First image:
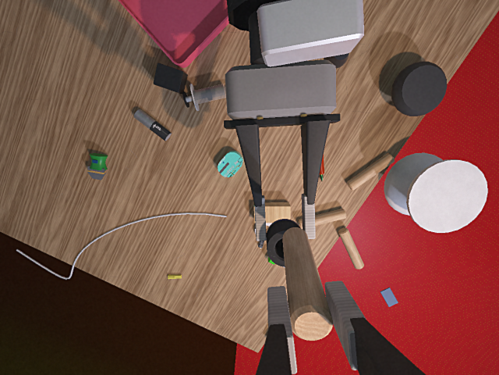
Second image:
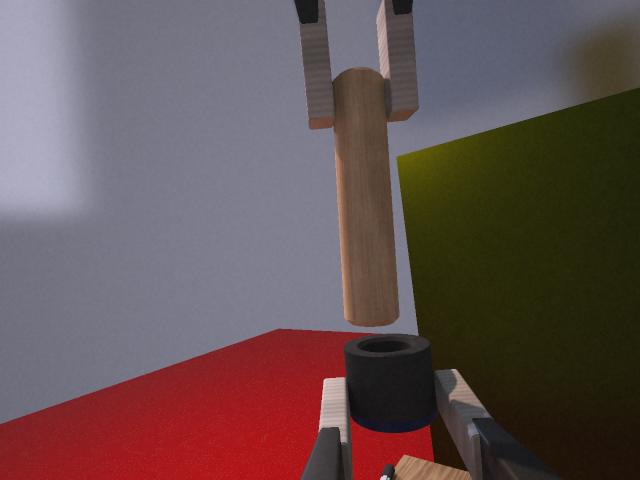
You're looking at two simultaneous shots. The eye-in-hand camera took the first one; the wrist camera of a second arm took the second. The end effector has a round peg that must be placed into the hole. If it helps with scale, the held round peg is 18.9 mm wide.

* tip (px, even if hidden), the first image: (295, 237)
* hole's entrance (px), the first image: (287, 249)
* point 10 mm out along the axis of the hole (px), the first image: (288, 255)
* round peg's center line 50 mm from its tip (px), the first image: (302, 276)
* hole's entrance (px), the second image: (385, 343)
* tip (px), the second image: (372, 322)
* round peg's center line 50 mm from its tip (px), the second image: (363, 179)
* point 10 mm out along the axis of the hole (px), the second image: (382, 318)
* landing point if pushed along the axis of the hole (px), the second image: (375, 357)
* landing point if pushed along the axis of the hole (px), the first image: (293, 231)
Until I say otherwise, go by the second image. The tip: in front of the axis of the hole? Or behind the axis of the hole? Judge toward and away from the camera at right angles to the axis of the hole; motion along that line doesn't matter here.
in front
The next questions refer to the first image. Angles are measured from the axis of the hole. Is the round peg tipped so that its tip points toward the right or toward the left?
Its tip points toward the right.
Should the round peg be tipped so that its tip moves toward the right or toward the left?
Its tip should move toward the left.
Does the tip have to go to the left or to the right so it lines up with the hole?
left
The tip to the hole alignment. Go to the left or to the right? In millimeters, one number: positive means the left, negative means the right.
+8
